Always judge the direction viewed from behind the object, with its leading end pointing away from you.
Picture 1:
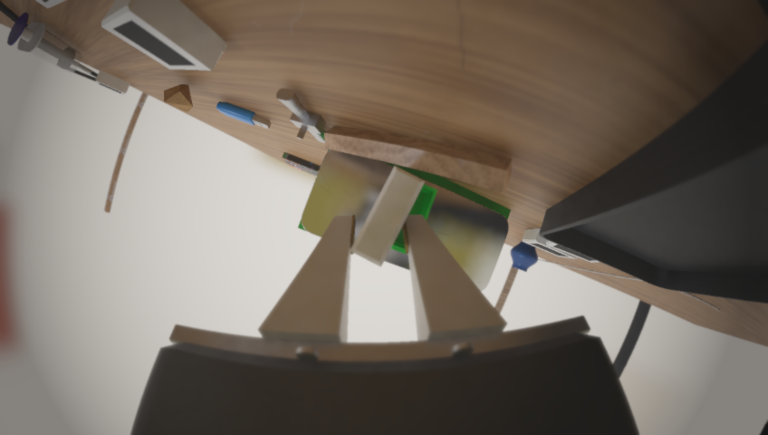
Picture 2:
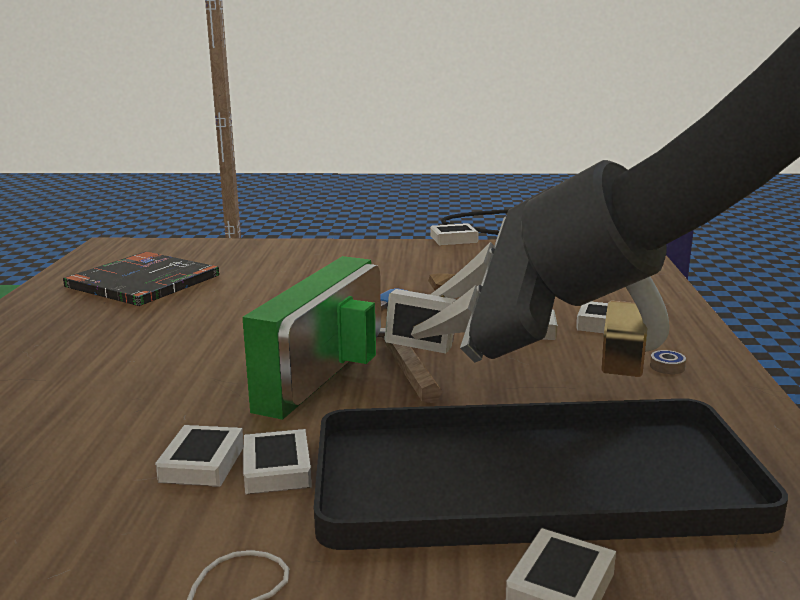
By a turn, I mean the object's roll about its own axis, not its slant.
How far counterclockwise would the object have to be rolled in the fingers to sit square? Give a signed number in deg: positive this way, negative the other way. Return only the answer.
28

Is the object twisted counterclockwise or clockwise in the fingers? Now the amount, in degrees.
clockwise, 28°
